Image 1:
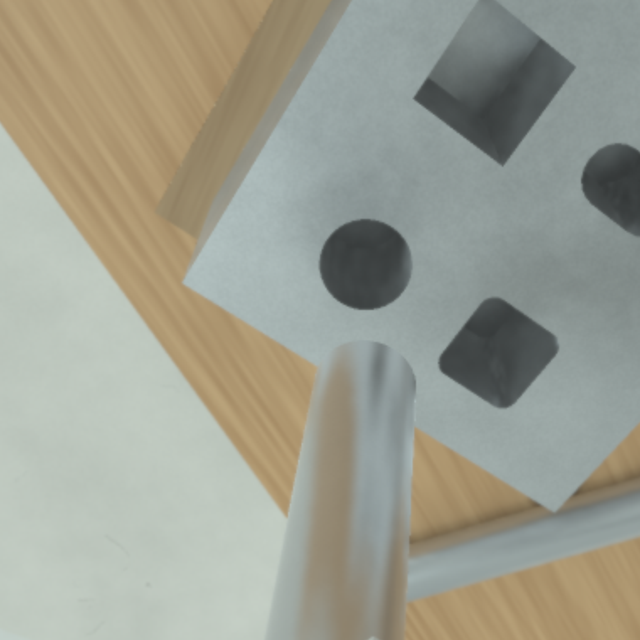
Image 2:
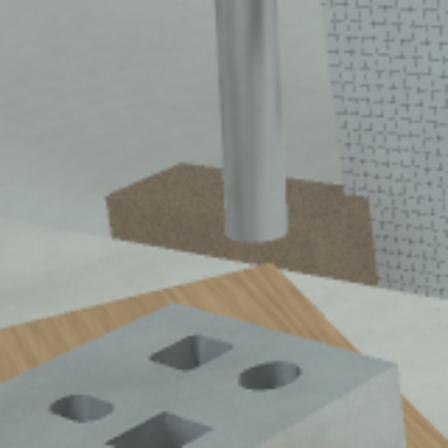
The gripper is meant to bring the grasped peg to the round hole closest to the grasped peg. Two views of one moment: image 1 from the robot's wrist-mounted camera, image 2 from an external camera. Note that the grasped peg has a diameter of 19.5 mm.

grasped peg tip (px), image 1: [365, 386]
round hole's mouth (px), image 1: [365, 265]
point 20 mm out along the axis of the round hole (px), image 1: [366, 299]
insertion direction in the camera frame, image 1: [-0.02, -0.59, 0.81]
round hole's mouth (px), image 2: [269, 375]
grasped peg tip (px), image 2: [256, 233]
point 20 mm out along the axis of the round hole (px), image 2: [261, 319]
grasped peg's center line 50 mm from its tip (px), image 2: [249, 80]
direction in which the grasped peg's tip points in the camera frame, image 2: [0.01, 0.98, 0.20]
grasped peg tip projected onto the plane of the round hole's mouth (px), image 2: [274, 366]
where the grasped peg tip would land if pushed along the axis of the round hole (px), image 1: [363, 294]
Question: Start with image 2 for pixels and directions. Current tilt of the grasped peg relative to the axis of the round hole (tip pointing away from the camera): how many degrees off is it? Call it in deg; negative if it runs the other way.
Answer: -3
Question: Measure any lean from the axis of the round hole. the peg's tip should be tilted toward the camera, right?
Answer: no
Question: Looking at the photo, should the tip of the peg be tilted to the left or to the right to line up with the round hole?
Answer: To the right.
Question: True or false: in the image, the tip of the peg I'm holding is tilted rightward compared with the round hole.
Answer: False
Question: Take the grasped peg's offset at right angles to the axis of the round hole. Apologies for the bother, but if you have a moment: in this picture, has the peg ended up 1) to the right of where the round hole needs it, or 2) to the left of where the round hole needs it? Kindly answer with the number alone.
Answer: 1
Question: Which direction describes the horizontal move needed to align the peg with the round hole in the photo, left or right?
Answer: Left
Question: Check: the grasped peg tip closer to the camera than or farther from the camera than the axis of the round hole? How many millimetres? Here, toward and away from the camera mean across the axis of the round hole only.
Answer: farther, 6.2 mm
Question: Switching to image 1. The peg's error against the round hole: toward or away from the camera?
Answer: Away
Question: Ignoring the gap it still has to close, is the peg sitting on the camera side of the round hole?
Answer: No
